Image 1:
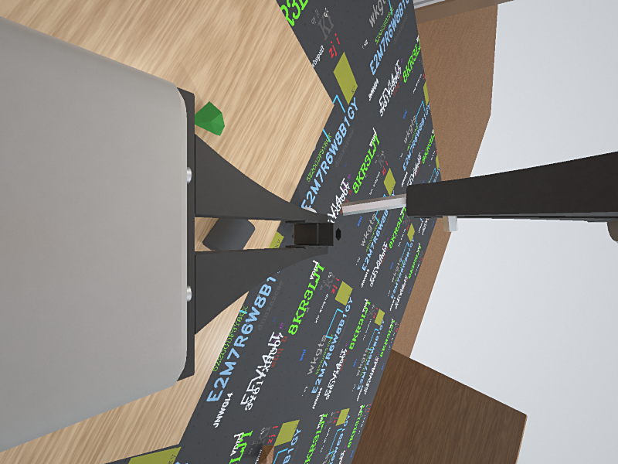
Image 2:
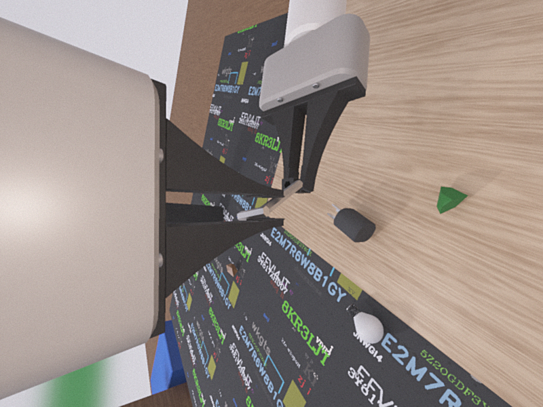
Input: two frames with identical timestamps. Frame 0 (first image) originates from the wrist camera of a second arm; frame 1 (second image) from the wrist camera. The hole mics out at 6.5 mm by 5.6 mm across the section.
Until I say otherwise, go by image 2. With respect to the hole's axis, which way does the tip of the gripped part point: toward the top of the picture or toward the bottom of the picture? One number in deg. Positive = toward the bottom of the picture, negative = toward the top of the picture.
-22

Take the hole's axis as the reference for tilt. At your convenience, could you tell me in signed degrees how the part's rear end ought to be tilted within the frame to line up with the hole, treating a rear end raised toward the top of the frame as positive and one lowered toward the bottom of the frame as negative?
+22°

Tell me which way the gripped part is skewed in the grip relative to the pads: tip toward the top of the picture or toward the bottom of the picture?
Up

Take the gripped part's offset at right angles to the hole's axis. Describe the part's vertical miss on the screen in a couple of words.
Too far up

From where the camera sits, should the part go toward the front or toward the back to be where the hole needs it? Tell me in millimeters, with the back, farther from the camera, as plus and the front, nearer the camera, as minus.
+11.7 mm

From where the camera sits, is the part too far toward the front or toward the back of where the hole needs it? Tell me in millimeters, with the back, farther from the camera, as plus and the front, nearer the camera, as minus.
-11.7 mm

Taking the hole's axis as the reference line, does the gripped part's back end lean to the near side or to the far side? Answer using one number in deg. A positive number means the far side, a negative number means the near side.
-12

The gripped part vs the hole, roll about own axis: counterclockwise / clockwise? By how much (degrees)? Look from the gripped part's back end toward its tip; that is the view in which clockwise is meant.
Unclear from this view: probably between 4° clockwise and 25° counterclockwise. I'd look again from closer, or from another side.
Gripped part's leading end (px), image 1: [341, 209]
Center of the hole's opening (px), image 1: [338, 234]
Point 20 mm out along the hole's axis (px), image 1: [378, 234]
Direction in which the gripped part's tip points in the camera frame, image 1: [-0.98, 0.13, 0.17]
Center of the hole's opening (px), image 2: [287, 185]
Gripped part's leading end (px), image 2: [299, 183]
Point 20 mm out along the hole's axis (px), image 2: [269, 182]
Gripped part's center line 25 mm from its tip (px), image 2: [282, 196]
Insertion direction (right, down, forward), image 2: [0.67, 0.01, 0.74]
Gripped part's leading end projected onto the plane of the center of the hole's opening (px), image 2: [300, 183]
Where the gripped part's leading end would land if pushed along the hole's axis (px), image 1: [338, 209]
